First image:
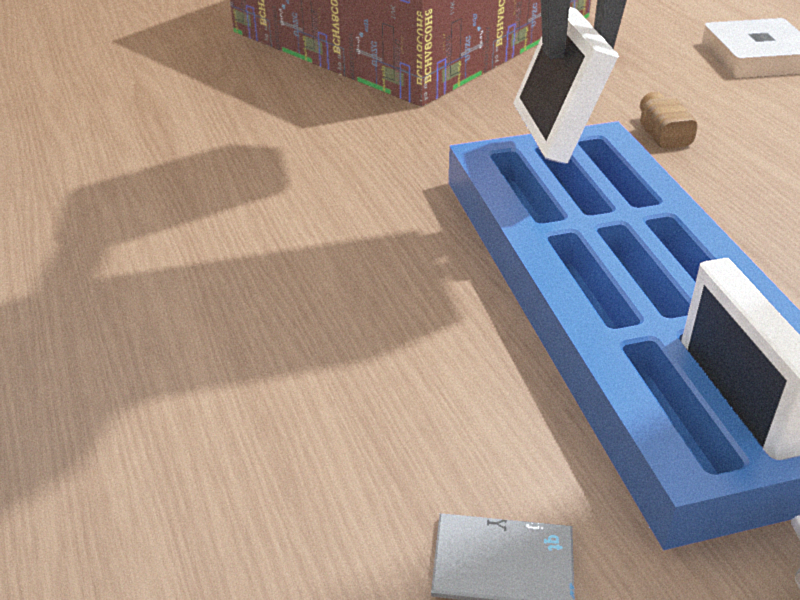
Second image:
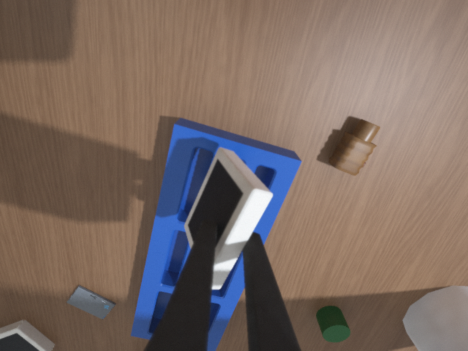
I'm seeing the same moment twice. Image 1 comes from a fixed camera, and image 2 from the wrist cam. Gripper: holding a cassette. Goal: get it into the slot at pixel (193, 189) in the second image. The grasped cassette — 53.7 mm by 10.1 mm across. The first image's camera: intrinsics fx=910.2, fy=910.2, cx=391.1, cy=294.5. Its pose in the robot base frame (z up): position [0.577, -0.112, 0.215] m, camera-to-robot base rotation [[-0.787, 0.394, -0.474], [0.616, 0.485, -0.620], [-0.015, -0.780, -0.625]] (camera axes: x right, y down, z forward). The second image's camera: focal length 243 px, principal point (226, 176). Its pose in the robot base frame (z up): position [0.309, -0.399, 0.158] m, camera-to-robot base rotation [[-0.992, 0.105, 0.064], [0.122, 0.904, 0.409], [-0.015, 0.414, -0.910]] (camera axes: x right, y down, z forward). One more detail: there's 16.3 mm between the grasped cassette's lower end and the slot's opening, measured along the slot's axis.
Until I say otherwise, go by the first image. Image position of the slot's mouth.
(525, 183)
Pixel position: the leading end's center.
(538, 132)
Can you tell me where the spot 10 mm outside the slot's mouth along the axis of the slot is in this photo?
(527, 161)
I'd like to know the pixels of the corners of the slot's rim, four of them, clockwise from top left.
(489, 152), (515, 148), (567, 218), (537, 222)
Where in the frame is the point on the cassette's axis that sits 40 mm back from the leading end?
(580, 39)
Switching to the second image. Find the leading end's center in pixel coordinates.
(207, 190)
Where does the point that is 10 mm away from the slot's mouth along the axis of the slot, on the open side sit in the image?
(191, 197)
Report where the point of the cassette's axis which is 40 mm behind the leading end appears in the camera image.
(231, 237)
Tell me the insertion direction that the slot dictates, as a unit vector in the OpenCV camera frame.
[0.02, -0.41, 0.91]
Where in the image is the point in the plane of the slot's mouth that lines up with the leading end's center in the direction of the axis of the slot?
(209, 178)
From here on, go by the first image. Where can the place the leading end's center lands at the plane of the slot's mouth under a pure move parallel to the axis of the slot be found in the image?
(534, 167)
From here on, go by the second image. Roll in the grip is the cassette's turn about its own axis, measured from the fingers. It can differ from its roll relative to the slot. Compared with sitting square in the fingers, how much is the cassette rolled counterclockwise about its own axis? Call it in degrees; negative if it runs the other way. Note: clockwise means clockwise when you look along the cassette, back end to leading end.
-7
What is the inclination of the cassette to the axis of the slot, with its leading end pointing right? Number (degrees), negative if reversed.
-21
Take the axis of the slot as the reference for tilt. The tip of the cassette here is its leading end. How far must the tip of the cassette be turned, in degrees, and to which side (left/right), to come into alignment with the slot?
21 degrees, right
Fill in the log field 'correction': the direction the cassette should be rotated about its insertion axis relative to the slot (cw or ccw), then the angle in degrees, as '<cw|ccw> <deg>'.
ccw 8
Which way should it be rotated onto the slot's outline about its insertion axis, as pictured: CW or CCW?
CCW
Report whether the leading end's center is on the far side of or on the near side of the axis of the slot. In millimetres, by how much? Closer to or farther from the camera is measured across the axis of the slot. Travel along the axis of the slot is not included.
near side, 10 mm
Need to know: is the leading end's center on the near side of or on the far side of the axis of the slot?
near side
